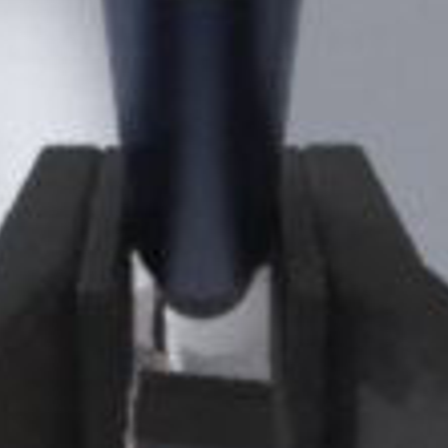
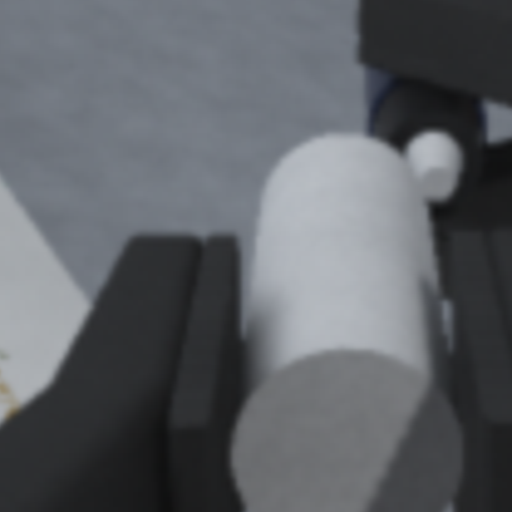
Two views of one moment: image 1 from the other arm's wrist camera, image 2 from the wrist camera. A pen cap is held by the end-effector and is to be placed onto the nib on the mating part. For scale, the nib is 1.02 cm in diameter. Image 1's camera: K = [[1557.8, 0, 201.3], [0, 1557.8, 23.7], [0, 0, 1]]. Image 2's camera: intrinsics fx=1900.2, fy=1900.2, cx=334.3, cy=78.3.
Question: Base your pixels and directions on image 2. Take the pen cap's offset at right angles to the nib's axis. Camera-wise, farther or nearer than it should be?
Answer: Farther

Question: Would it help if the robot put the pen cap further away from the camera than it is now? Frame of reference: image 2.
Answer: No

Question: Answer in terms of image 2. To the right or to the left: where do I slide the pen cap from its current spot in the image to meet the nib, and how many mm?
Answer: To the right, 8.4 mm
